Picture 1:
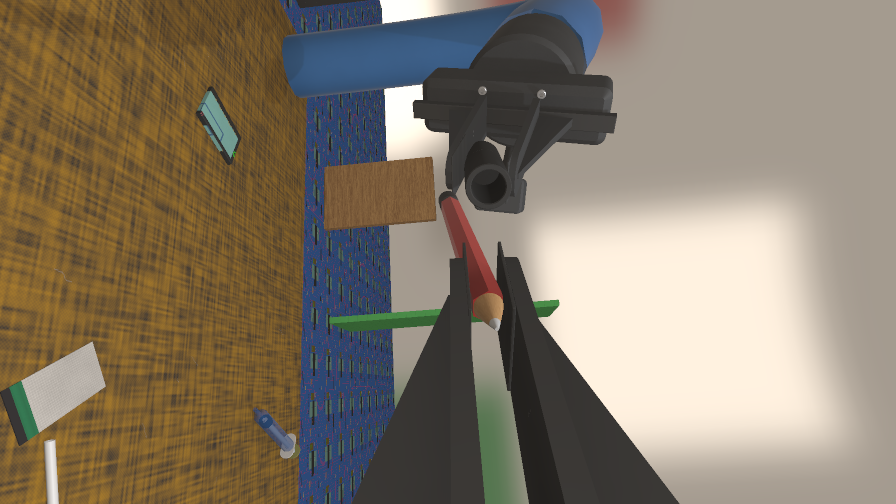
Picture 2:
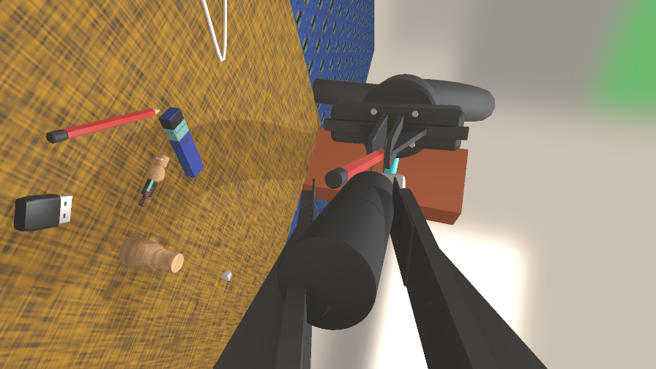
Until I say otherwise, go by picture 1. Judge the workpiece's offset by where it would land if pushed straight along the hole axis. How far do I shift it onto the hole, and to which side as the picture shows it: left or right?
17 mm to the right

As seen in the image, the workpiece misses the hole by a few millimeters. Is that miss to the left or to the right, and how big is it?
To the left, 17 mm

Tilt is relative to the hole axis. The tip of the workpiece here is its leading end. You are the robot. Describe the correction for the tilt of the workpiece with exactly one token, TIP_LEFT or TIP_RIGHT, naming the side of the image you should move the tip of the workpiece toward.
TIP_RIGHT

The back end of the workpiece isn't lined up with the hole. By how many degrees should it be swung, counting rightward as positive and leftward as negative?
-7°

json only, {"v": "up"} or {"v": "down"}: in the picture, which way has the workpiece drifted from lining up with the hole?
{"v": "down"}
